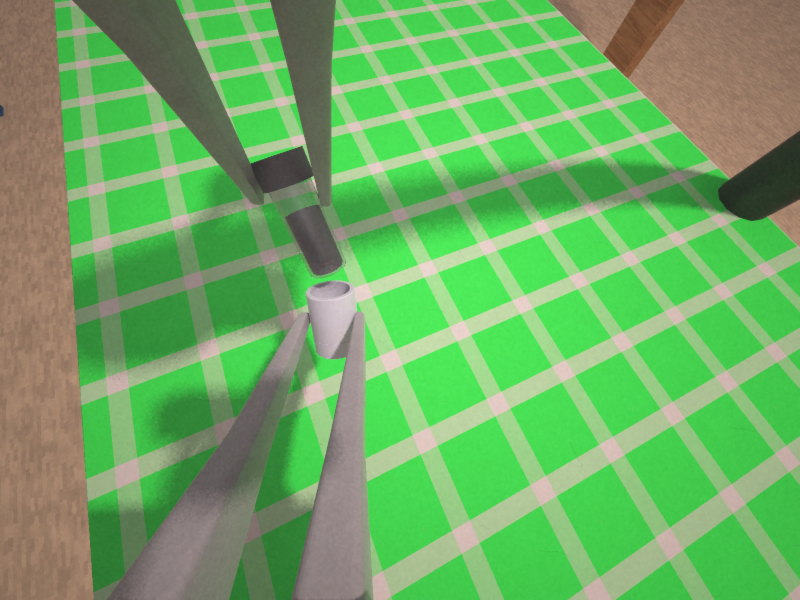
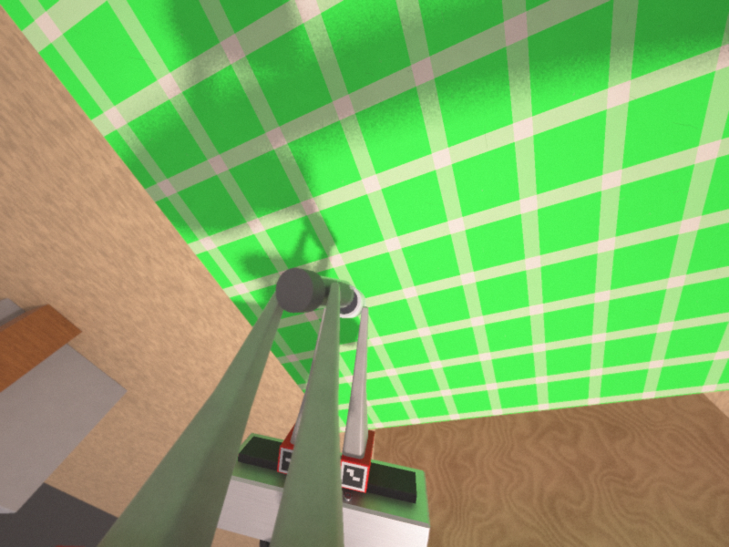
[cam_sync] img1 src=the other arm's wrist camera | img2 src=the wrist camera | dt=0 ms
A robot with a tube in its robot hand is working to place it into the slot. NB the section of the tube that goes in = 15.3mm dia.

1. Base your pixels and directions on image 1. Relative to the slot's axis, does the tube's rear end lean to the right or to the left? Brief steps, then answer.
Tip at (329, 269)
30 mm back along its center line: (294, 195)
If it were straight, that would be at (318, 191)
The difference has a component of 24.2 px to the left
At about 2.92 px/mm, that's 24.2 / 2.92 = 8.3 mm
Its rear end leans asin(8.3 / 30) = 16° that way, so its tip points to the right
Answer: left

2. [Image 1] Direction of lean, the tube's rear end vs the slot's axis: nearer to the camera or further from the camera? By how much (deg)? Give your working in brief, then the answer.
If it were straight, the tube would be seen about 70° from end-on
It's seen about 70° from end-on
Its rear end leans 70 - 70 = 0°
Answer: 0 degrees

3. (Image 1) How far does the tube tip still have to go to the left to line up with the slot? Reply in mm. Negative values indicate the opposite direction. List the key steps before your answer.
Tip at (329, 269), slot at (330, 289)
Gap along the axis ≈ 7.3 mm
Pushed straight in, it lands at (331, 286)
Its miss has a component of 1.5 px to the right
Scale that way ≈ 2.5 px/mm
Offset = 1.5 / 2.5 = 0.6 mm
Answer: +0.6

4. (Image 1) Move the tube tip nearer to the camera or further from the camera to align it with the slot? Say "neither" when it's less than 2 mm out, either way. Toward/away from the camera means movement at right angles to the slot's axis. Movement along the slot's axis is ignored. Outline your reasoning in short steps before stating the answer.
Tip at (329, 269), slot at (330, 289)
Gap along the axis ≈ 7.3 mm
Pushed straight in, it lands at (331, 286)
Its miss has a component of 3.1 px further from the camera
Scale that way ≈ 0.97 px/mm
Offset = 3.1 / 0.97 = 3.2 mm
Answer: nearer
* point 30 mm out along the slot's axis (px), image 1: (320, 213)
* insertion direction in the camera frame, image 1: [0.02, 0.89, 0.45]
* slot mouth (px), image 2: (344, 300)
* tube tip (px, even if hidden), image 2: (342, 293)
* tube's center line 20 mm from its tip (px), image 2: (323, 292)
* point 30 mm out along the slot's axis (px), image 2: (332, 296)
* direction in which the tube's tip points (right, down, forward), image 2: [0.37, 0.10, 0.92]
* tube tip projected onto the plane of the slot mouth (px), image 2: (344, 294)
